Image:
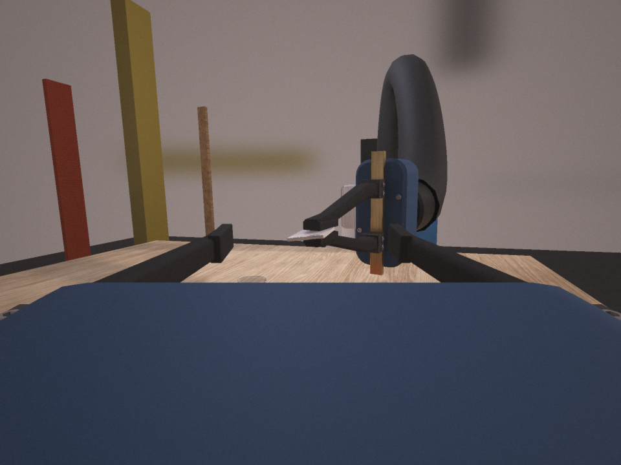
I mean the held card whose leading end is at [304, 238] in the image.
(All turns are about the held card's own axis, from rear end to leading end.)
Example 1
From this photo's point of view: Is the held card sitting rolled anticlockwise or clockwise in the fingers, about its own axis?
Anticlockwise
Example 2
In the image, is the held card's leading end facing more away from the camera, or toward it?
Toward
